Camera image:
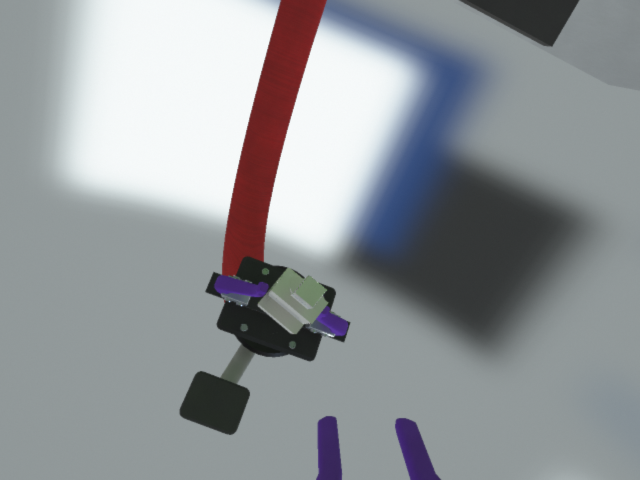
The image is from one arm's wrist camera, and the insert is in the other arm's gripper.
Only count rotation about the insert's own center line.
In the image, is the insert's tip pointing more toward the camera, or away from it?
toward
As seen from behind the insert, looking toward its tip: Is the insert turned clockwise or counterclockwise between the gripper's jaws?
counterclockwise
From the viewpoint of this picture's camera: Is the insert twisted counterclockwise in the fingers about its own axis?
no
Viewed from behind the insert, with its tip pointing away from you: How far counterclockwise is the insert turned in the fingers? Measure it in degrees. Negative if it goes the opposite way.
19
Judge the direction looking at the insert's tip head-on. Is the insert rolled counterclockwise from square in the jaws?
no
